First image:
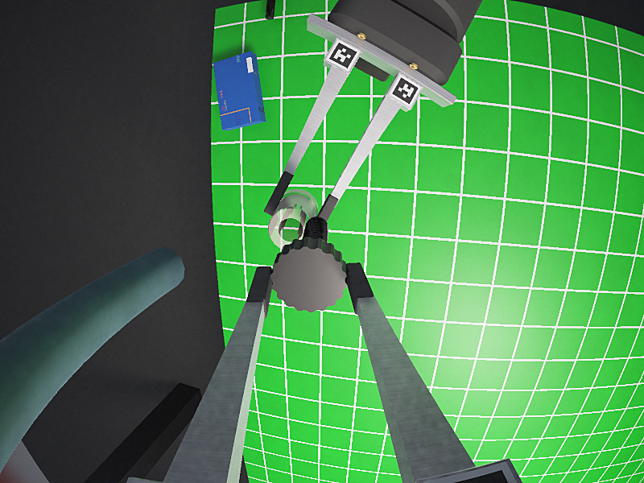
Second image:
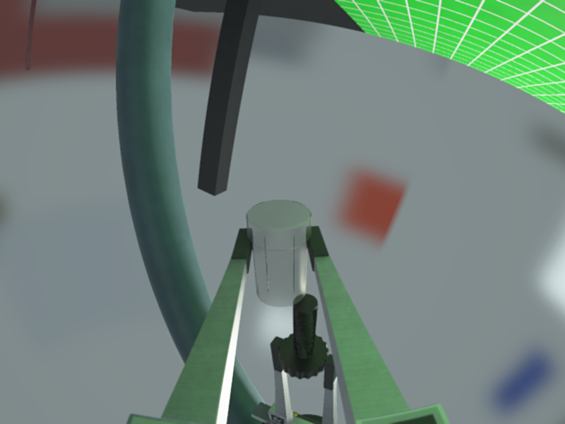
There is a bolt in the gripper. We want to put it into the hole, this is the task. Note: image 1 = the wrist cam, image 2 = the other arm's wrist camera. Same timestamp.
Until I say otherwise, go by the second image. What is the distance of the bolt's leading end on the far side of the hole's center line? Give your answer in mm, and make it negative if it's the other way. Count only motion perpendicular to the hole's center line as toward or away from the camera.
-7.6
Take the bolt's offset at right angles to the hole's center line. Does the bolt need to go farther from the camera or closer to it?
Farther from the camera, by 7.6 mm.
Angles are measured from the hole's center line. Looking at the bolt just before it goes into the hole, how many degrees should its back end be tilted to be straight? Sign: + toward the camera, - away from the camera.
+5°
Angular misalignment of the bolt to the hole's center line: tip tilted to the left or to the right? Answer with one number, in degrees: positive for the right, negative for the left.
0
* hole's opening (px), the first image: (290, 230)
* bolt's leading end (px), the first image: (317, 226)
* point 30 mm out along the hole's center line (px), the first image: (283, 251)
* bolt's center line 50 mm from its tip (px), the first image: (308, 277)
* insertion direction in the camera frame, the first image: [0.01, -0.34, 0.94]
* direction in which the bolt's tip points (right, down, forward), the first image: [0.05, -0.42, 0.91]
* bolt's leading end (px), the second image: (305, 302)
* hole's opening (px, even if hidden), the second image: (281, 290)
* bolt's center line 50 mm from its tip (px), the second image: (303, 356)
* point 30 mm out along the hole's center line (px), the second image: (282, 330)
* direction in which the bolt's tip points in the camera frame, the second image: [-0.03, -0.84, -0.54]
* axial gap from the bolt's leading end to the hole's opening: 0.6 mm
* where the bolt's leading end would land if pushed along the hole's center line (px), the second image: (305, 301)
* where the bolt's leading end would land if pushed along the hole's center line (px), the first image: (317, 226)
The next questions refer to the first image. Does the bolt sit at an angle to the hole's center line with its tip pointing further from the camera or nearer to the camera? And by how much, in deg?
nearer, 5 degrees
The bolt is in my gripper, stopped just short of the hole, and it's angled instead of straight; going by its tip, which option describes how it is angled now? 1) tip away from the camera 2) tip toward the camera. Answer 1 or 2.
2
